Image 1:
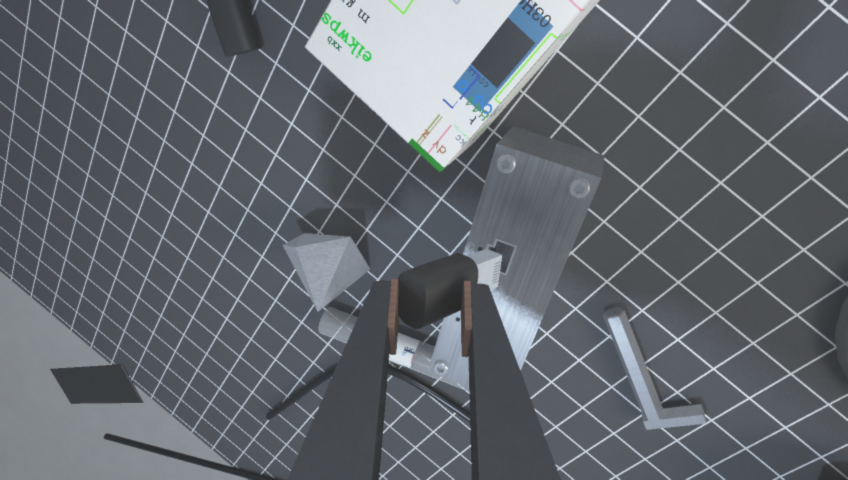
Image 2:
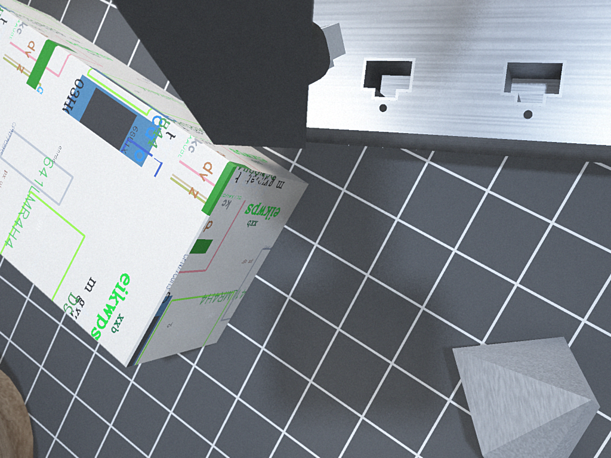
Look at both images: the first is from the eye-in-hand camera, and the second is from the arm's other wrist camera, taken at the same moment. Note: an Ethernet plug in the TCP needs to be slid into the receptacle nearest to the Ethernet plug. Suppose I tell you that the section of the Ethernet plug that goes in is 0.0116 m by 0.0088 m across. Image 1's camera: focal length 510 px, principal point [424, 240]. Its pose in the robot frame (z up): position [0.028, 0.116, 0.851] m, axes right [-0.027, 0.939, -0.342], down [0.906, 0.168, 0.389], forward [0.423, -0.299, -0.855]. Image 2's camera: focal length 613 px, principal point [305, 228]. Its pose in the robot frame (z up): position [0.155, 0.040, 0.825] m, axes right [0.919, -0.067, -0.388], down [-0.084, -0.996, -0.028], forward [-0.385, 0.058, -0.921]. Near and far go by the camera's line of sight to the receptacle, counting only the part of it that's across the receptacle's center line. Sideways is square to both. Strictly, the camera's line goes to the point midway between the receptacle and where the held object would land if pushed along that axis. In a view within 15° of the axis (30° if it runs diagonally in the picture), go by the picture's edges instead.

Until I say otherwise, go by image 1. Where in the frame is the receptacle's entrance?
[501, 257]
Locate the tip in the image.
[492, 267]
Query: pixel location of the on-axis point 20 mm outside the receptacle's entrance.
[489, 280]
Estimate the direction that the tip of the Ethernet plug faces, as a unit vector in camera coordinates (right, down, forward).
[0.70, -0.21, 0.68]
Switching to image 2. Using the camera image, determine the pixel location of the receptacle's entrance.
[387, 74]
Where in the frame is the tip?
[319, 43]
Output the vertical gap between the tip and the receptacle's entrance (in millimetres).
25.7 mm
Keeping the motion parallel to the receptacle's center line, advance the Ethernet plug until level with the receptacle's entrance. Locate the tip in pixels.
[355, 73]
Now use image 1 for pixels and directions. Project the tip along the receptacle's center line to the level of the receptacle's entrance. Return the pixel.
[507, 238]
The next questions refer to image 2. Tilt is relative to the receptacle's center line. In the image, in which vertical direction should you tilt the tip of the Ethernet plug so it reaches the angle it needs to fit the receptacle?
Down
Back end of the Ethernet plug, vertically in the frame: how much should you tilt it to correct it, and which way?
25°, up
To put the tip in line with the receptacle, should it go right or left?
Right
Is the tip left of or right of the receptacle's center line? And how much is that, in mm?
Left, 8.6 mm
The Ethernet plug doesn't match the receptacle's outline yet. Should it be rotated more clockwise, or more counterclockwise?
It should be rotated more clockwise.
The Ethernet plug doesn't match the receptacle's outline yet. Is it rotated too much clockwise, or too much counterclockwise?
It's rotated too much counterclockwise.
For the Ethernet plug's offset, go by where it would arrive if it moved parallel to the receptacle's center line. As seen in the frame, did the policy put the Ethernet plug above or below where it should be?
Above
